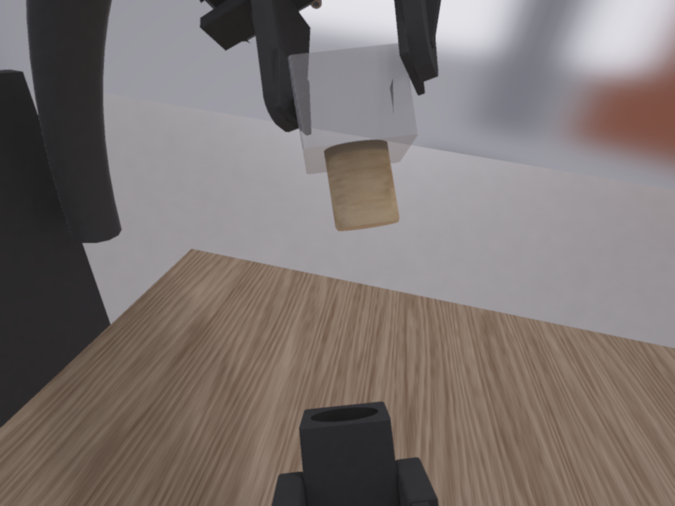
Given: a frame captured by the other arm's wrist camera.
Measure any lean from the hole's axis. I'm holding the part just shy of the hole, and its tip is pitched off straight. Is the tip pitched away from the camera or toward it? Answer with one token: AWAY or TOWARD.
AWAY
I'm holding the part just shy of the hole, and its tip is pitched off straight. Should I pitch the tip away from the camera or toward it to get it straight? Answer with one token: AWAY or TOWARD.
TOWARD
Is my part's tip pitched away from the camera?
Yes.
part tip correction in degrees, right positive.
-3
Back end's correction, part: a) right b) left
a
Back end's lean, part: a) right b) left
b
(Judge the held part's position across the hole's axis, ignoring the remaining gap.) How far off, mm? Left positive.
-14 mm
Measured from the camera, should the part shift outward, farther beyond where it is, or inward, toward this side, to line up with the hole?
Outward
